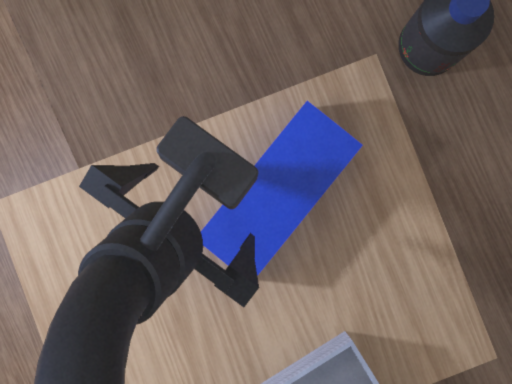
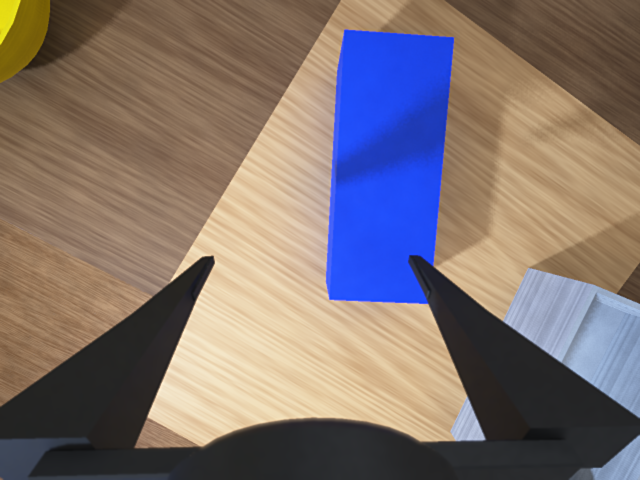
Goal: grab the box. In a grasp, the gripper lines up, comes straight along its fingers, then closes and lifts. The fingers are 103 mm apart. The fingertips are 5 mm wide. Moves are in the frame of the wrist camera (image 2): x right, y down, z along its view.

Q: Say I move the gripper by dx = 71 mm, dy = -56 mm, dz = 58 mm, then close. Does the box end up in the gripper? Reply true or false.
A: false

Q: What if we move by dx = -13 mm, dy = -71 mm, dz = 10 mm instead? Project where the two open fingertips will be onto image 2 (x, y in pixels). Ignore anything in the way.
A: (197, 131) and (380, 133)

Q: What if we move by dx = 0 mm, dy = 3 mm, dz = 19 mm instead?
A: (226, 261) and (398, 260)

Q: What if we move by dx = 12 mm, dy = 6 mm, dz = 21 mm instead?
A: (247, 266) and (417, 265)

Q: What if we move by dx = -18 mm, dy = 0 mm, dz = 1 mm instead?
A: (181, 258) and (373, 258)
